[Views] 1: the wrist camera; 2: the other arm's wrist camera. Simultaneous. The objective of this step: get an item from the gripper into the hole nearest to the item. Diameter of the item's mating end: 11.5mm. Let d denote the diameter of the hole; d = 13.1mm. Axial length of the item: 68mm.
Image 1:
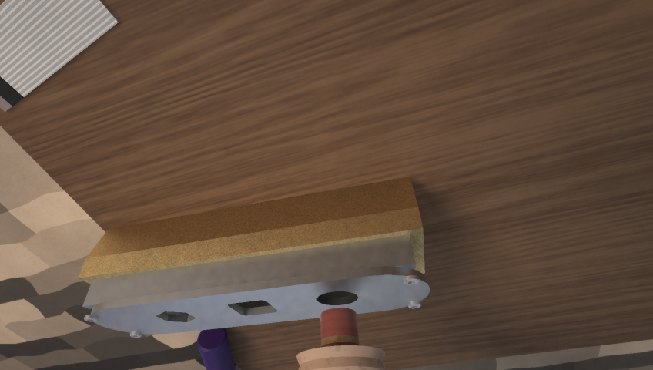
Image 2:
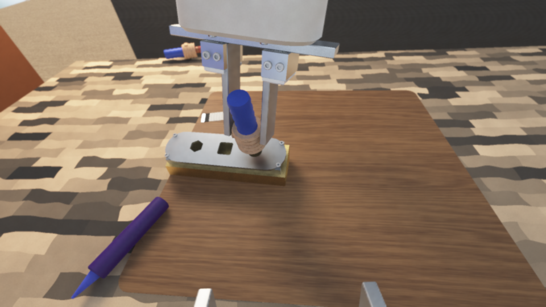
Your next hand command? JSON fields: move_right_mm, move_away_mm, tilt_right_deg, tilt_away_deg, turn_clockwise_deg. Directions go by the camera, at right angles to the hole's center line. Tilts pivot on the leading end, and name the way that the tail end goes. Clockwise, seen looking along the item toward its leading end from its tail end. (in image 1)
{"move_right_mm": 0.0, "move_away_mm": 0.0, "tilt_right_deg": 0, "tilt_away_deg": 0, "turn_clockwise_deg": 0}
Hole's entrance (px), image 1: (337, 298)
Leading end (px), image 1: (338, 313)
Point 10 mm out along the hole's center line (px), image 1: (339, 331)
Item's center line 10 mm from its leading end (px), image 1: (340, 347)
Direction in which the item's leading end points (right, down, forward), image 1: [-0.03, -0.80, 0.60]
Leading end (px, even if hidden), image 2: (254, 148)
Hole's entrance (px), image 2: (255, 150)
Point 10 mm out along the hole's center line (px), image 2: (253, 145)
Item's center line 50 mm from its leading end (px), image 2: (243, 114)
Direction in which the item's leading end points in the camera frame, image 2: [0.09, 0.49, 0.86]
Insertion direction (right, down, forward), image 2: [0.09, 0.49, 0.86]
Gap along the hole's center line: 4.7 mm
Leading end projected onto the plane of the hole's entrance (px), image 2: (255, 150)
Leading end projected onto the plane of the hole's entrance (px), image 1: (337, 298)
